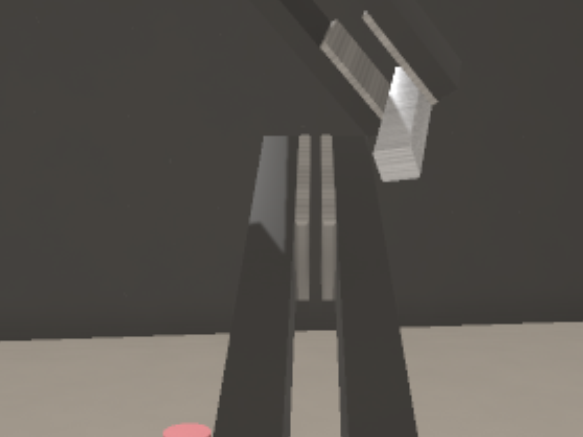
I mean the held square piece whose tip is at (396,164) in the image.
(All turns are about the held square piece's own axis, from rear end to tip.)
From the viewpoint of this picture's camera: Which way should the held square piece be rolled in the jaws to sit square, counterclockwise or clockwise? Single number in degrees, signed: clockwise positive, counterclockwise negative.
-22
